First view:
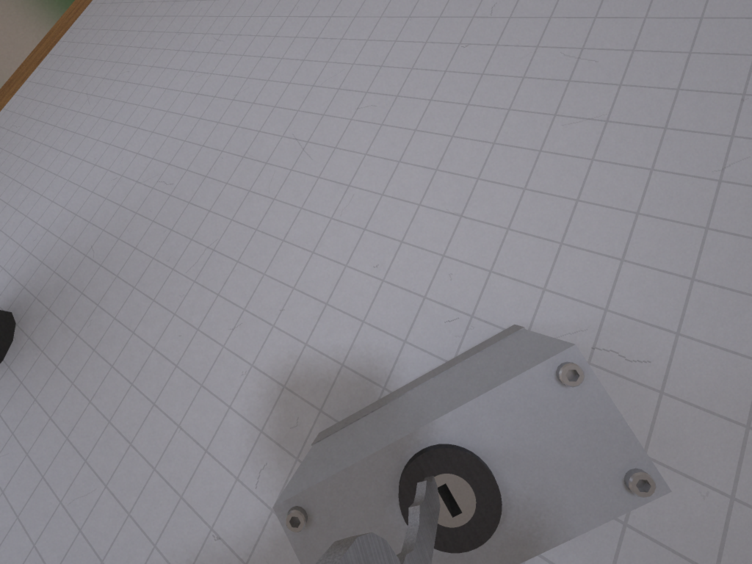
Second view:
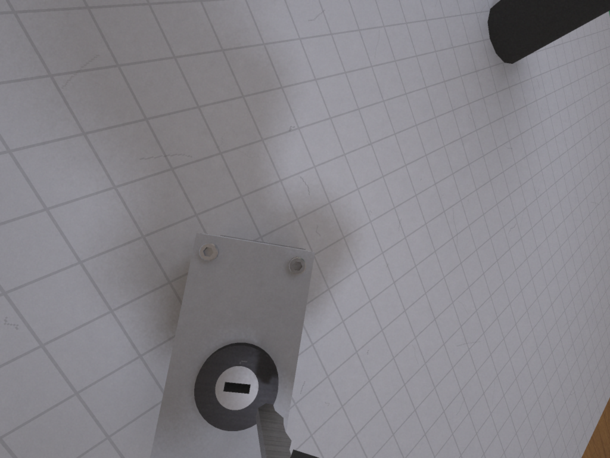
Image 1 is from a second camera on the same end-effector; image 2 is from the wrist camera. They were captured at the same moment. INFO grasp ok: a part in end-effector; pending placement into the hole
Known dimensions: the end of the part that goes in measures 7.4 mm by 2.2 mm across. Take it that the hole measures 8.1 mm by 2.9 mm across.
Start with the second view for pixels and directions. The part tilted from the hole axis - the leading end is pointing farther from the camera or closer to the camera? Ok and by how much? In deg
8° farther
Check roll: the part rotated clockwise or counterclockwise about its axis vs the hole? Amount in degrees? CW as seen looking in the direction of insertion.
8° clockwise
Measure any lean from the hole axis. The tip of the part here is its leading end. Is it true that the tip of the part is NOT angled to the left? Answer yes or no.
no
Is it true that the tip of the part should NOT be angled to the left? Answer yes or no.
yes
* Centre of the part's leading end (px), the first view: [430, 481]
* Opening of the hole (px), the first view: [449, 500]
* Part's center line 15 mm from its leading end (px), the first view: [420, 527]
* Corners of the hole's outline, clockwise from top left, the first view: [436, 488], [445, 483], [462, 512], [452, 517]
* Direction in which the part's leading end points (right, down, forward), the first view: [0.32, 0.12, 0.94]
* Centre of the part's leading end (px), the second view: [268, 408]
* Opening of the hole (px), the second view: [237, 387]
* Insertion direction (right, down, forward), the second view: [-0.11, 0.06, 0.99]
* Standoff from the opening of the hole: 7.4 mm
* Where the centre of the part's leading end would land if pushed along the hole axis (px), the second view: [269, 391]
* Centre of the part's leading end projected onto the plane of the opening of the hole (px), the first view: [428, 462]
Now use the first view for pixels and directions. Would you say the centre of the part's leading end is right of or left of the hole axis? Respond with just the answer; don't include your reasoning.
Left
